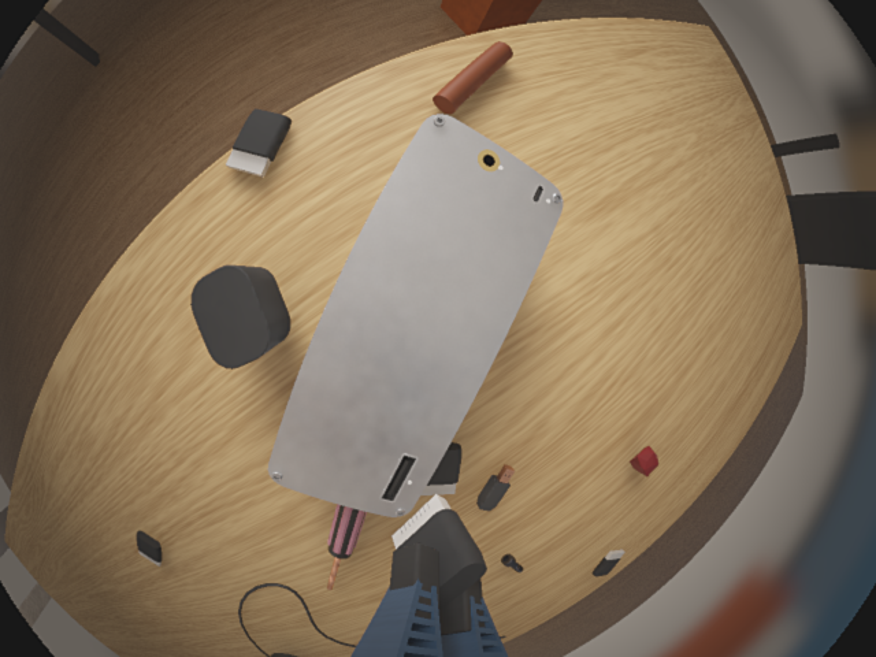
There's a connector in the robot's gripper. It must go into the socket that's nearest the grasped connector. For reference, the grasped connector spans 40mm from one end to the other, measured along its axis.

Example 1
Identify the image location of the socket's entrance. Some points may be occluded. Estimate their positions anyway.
(398,479)
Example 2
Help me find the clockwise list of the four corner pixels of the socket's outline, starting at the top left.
(404,454), (416,458), (393,501), (381,498)
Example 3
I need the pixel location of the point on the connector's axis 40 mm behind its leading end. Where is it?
(450,590)
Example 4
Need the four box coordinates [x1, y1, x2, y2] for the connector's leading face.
[391, 493, 445, 540]
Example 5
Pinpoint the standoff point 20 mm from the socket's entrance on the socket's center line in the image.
(405,506)
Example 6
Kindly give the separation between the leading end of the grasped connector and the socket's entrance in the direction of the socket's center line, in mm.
27 mm
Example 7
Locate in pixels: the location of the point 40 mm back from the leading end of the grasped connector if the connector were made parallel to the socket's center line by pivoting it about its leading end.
(444,595)
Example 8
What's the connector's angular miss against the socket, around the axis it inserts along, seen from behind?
19 degrees clockwise
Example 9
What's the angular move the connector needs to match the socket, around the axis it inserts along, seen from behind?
19 degrees counterclockwise
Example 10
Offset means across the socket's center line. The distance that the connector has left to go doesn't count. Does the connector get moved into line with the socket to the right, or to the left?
left
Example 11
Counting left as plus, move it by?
4 mm
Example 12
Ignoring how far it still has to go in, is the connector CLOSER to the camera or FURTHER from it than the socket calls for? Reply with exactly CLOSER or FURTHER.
FURTHER
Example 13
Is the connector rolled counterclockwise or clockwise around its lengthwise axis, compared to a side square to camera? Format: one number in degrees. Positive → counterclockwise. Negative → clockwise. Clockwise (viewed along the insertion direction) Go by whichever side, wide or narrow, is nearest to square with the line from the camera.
31
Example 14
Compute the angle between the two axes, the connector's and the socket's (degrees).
5 deg
